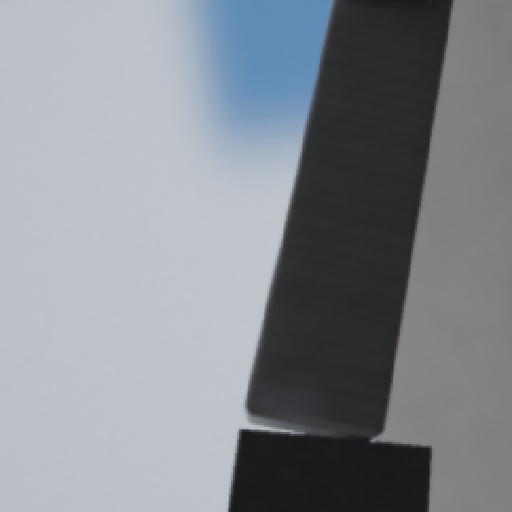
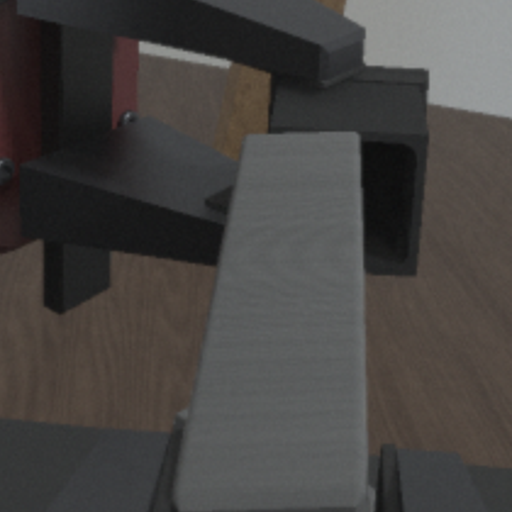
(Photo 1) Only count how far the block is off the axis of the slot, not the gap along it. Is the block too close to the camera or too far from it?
Too close

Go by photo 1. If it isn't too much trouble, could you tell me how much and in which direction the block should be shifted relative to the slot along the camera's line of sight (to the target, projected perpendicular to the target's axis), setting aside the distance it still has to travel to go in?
6.0 mm away from the camera

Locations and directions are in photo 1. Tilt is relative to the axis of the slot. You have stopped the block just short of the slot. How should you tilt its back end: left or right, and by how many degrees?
Left, 5°

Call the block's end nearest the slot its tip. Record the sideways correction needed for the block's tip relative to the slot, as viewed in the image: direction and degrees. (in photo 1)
Right, 5°

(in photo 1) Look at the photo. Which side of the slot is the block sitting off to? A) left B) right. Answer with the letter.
A

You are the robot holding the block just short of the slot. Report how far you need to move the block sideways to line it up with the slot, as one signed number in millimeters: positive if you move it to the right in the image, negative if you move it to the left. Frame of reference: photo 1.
+3.5 mm

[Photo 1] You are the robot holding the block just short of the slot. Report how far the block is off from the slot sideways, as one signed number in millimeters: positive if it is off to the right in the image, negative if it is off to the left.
-3.5 mm
